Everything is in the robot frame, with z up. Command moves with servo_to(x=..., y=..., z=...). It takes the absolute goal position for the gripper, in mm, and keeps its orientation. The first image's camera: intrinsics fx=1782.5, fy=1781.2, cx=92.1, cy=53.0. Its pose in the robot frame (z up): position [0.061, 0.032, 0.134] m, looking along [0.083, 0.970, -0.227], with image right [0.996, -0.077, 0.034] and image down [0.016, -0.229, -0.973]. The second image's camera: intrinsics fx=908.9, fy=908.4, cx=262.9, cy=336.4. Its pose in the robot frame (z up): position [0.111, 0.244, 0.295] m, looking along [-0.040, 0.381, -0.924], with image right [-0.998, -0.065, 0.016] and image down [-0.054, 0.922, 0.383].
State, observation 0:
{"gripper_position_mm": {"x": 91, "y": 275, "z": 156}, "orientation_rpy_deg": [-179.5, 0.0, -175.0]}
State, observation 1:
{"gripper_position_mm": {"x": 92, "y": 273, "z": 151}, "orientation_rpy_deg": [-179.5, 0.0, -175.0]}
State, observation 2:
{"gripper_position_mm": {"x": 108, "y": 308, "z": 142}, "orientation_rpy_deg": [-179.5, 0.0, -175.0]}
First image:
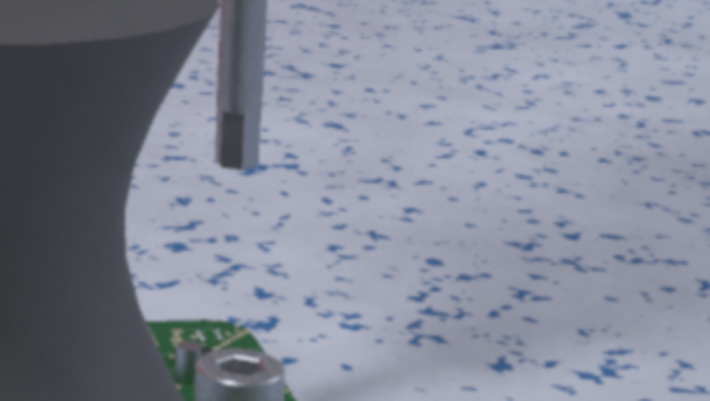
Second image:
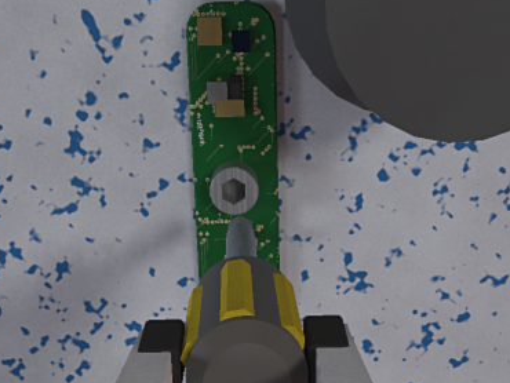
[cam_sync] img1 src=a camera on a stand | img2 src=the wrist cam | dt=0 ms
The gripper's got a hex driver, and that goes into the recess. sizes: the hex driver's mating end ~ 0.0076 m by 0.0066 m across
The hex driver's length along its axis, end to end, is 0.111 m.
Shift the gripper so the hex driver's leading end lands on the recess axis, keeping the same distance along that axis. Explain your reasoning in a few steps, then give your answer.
Now at {"x": 108, "y": 308, "z": 142}
Move by {"x": 2, "y": -2, "z": 0}
x: 108 + 2 = 110
y: 308 - 2 = 306
z: 142 + 0 = 142
Answer: servo_to(x=110, y=306, z=142)

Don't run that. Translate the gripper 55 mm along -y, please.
servo_to(x=108, y=253, z=142)

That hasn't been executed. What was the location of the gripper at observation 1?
{"x": 92, "y": 273, "z": 151}

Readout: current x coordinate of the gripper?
108 mm
